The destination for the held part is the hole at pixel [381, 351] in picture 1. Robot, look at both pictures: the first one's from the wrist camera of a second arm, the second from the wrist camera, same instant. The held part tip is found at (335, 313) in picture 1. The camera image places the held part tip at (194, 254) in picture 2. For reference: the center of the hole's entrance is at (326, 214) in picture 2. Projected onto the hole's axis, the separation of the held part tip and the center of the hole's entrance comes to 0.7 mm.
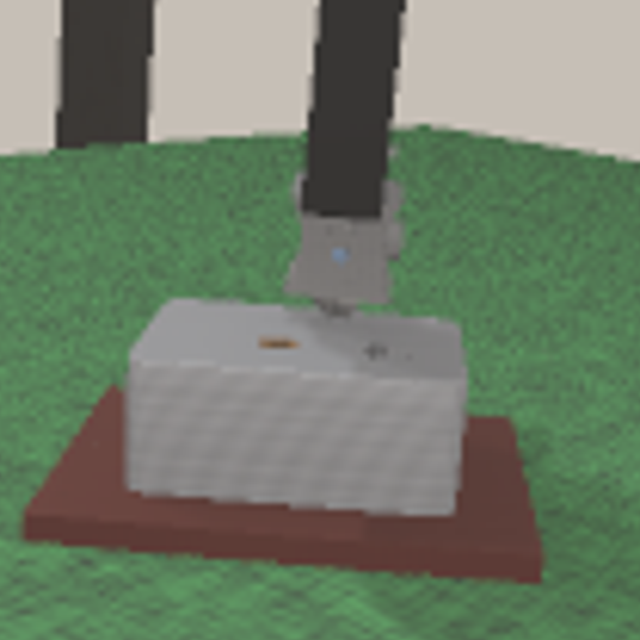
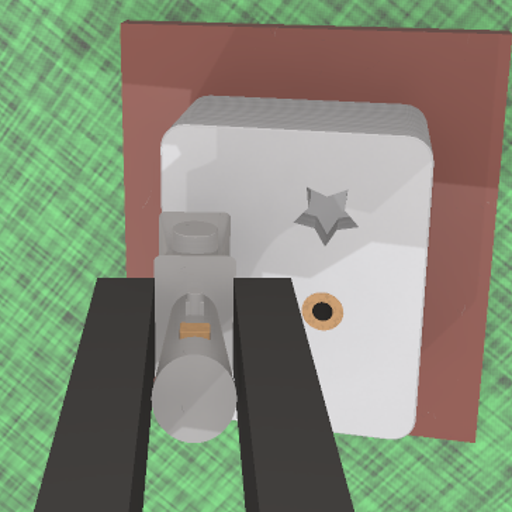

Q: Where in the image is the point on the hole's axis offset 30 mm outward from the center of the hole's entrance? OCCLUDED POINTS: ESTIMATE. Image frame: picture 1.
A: (393, 202)
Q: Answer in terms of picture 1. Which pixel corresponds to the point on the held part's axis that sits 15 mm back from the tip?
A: (342, 250)
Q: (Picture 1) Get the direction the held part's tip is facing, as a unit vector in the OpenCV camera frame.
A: [-0.10, 0.85, 0.52]
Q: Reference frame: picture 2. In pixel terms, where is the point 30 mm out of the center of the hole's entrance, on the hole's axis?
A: (314, 279)
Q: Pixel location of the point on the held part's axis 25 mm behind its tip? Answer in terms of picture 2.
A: (194, 307)
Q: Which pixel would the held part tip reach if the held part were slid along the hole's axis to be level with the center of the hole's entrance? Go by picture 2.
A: (194, 253)
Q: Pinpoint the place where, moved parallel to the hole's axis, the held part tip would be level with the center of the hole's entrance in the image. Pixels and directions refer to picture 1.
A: (335, 317)
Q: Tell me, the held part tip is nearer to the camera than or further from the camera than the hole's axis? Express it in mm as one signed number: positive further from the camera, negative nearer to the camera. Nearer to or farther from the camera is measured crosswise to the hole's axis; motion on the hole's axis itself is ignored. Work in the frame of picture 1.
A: 26.6
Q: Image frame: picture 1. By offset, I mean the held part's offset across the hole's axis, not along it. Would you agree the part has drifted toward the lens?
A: No
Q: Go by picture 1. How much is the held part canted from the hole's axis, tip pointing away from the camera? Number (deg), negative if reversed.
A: 12
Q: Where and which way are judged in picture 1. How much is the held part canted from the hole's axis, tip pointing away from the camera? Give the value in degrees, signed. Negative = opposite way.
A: 12
